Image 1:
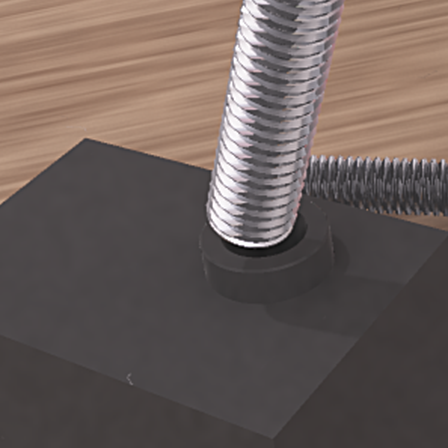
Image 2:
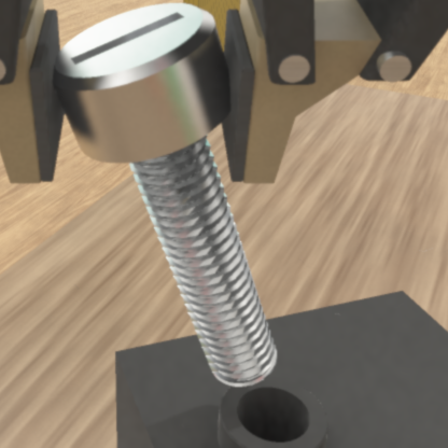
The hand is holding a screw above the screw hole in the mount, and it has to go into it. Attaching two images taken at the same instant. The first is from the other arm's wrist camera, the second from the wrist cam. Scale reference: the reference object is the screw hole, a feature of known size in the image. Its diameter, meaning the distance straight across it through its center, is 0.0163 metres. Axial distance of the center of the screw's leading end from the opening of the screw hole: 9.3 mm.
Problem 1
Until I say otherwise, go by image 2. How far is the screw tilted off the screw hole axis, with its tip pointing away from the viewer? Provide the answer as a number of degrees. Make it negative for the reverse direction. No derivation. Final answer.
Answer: 10.4

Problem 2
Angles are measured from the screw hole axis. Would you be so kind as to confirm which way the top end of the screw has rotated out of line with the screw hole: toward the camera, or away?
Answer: Toward

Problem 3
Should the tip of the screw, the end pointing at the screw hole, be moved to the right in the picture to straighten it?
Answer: No

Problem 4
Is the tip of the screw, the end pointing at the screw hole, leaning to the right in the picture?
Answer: Yes

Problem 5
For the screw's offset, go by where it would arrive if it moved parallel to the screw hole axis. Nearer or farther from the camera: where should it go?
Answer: nearer

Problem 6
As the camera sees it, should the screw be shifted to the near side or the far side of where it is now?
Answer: the near side
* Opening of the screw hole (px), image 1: (263, 231)
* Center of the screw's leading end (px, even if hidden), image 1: (249, 218)
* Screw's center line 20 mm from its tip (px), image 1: (266, 135)
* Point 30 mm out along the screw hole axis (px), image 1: (240, 92)
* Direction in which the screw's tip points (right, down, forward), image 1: [-0.12, 0.75, 0.65]
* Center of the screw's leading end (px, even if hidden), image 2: (244, 360)
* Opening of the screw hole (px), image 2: (273, 413)
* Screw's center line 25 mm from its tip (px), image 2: (215, 281)
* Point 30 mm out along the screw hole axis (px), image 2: (283, 303)
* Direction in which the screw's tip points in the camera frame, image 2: [0.31, 0.83, 0.46]
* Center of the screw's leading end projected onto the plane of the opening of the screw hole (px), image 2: (241, 392)
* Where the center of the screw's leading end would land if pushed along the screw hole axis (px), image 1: (257, 260)
